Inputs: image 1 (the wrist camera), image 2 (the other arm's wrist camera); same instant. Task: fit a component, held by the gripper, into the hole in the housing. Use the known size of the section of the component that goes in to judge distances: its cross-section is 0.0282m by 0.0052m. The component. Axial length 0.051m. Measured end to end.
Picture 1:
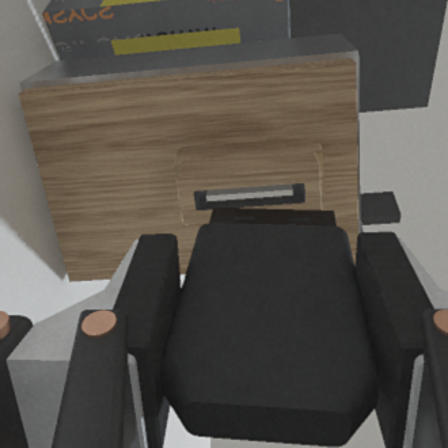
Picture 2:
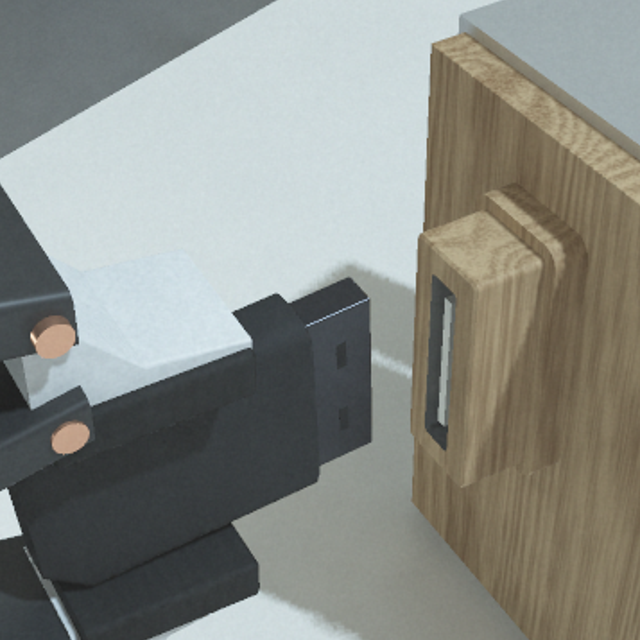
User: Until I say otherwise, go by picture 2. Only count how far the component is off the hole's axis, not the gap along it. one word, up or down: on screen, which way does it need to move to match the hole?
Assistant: down

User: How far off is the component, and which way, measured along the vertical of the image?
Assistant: 4.4 mm toward the top

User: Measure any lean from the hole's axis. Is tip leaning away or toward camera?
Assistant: toward

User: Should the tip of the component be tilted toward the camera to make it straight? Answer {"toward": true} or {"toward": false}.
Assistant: {"toward": false}

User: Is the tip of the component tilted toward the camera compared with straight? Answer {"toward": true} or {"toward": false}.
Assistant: {"toward": true}

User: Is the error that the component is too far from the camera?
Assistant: No

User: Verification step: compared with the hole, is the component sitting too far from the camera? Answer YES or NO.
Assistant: NO

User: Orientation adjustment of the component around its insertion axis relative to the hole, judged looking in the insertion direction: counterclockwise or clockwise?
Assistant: counterclockwise

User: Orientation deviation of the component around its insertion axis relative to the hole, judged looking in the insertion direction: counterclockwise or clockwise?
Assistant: clockwise

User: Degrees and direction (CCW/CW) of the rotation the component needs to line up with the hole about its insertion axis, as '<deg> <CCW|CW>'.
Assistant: 4 CCW

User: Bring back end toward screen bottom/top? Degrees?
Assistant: Toward screen top, 3°

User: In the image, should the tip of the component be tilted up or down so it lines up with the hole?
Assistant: down
